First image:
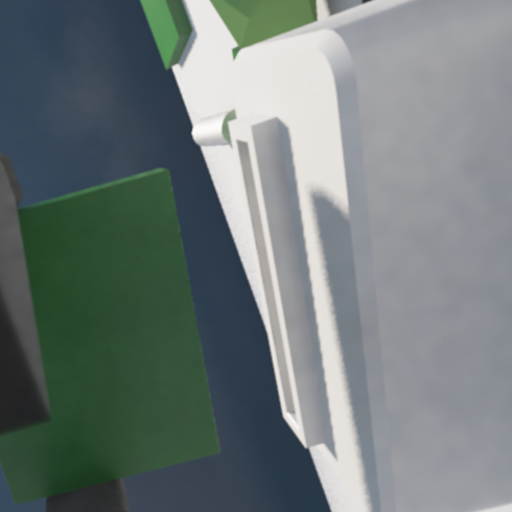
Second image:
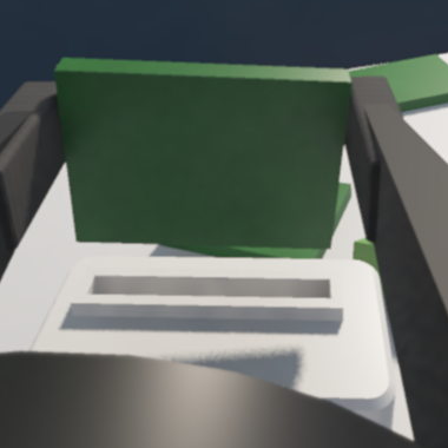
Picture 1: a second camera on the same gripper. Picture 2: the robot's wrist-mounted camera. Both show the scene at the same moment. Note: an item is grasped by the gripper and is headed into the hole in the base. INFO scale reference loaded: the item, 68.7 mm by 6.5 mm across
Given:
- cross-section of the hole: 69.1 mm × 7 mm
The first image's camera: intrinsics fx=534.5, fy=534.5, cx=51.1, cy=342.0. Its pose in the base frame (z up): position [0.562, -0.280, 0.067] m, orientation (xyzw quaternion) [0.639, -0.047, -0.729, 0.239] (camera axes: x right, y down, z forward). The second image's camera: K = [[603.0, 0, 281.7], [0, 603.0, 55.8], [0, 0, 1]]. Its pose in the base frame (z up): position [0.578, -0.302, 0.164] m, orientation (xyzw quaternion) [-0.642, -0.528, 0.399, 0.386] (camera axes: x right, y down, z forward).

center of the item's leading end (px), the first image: (193, 320)
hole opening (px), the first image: (270, 297)
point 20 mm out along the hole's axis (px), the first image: (182, 323)
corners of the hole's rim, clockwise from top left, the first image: (236, 140), (247, 143), (298, 428), (286, 413)
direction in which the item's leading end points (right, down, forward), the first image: [0.96, -0.26, -0.05]
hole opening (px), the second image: (209, 286)
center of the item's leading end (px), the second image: (205, 237)
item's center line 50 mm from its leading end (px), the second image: (205, 78)
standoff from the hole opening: 18 mm
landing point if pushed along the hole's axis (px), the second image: (209, 287)
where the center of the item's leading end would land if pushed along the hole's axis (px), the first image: (270, 297)
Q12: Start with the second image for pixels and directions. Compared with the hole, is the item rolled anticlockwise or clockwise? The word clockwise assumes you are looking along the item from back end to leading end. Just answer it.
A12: anticlockwise
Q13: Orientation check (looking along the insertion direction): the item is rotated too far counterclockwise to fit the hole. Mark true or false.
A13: True
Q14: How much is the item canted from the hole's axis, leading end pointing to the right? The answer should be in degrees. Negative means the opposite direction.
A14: -3
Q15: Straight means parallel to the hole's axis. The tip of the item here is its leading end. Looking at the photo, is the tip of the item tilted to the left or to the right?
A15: To the left.
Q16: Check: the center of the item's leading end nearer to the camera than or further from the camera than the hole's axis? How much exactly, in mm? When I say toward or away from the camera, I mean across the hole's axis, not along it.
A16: 0 mm
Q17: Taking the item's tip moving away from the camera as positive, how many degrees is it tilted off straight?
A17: 4°
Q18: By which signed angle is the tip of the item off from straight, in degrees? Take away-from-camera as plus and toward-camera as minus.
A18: +4°
